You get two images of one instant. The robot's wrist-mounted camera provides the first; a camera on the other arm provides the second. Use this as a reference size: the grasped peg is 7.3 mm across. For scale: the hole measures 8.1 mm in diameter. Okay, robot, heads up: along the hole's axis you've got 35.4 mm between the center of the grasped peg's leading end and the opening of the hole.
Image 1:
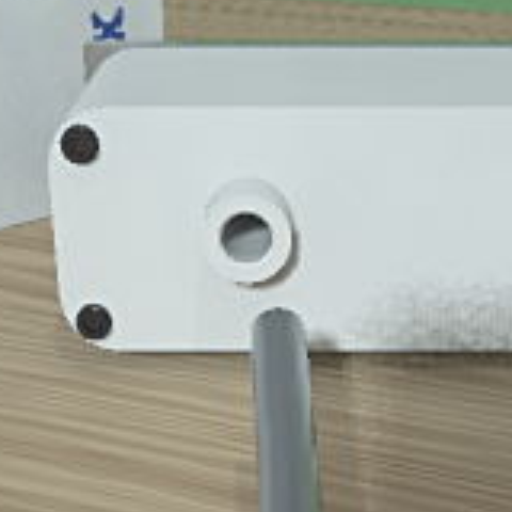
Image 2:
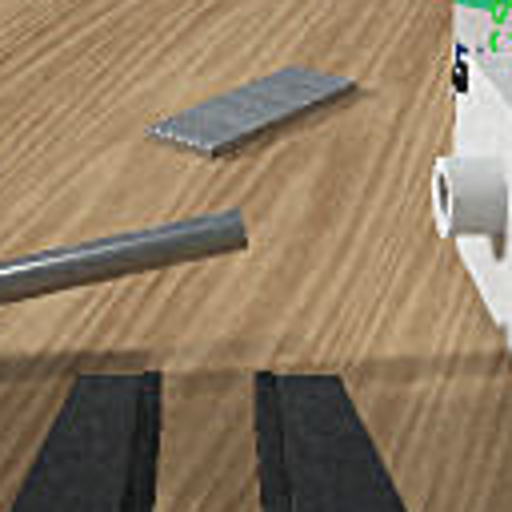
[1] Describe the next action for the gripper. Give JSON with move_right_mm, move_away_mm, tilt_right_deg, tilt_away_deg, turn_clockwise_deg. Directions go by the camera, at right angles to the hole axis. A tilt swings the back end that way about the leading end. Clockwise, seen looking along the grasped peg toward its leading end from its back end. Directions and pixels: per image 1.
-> {"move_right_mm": -5.5, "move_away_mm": -1.0, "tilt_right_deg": -4, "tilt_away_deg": -9, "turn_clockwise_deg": 0}
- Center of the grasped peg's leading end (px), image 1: (277, 331)
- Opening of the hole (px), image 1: (246, 239)
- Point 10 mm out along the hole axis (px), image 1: (244, 260)
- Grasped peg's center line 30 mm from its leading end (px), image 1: (287, 462)
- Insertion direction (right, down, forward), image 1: [0.00, -0.50, 0.86]
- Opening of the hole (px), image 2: (441, 197)
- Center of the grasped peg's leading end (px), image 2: (243, 228)
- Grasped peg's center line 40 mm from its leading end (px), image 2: (11, 280)
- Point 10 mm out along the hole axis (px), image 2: (385, 199)
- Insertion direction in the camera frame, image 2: [1.00, -0.06, 0.06]
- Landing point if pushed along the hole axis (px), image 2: (448, 218)
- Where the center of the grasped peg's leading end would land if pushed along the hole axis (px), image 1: (281, 248)
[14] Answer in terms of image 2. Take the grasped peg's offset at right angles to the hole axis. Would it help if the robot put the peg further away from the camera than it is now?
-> Yes
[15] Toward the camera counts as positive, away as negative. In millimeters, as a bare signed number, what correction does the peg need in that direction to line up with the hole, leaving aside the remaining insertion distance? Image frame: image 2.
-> -4.2
